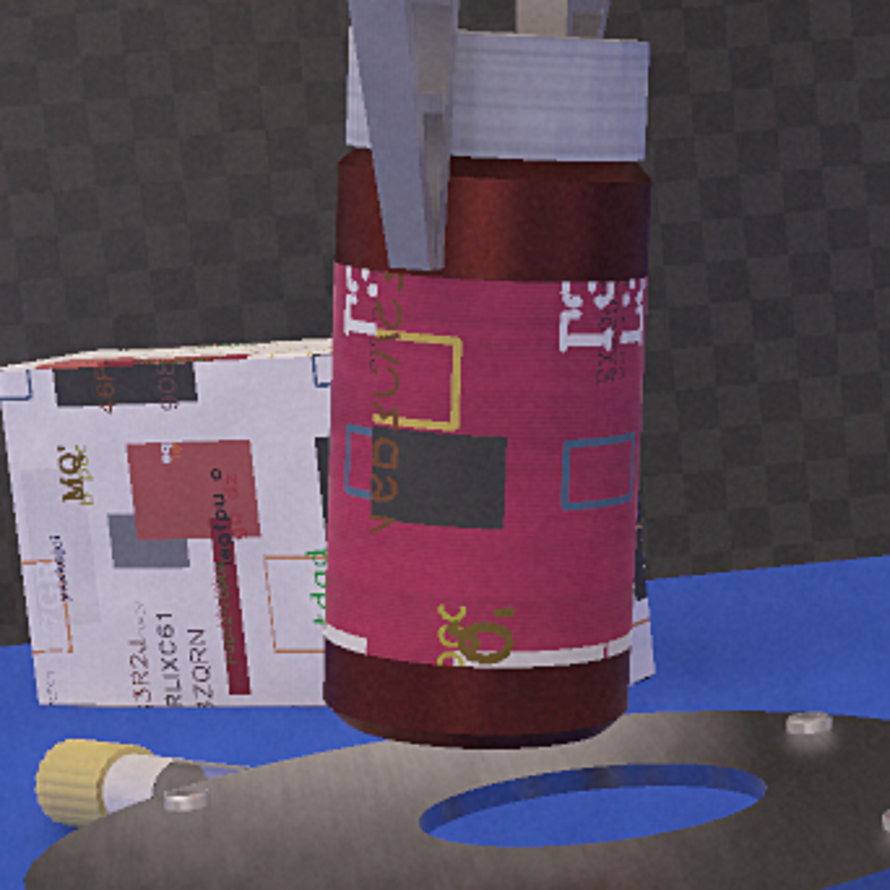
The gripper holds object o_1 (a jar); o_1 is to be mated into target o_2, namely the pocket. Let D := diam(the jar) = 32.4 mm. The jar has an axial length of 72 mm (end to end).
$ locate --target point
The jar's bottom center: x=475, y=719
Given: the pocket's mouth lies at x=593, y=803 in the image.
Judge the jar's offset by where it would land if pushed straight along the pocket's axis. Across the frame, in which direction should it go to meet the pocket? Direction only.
right
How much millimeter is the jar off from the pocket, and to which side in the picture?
11.5 mm to the left
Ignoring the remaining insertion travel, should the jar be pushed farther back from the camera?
No.
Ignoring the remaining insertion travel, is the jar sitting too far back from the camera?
Yes.
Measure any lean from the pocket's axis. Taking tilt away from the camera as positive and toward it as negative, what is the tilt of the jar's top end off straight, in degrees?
-2°
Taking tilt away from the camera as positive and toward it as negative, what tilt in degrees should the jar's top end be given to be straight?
+2°
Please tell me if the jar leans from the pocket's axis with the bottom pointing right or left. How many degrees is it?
left, 8°
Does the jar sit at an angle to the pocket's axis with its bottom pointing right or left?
left
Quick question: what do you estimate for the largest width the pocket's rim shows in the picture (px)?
350 px
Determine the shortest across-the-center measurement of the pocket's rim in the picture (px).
75 px
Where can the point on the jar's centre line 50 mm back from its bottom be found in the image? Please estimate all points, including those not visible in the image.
x=492, y=251
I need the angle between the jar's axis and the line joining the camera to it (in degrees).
77°
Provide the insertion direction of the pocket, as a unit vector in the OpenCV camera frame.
[0.08, 0.98, 0.16]
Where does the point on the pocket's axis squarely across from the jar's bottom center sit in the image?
x=584, y=716
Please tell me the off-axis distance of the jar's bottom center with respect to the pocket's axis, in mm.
12.4 mm
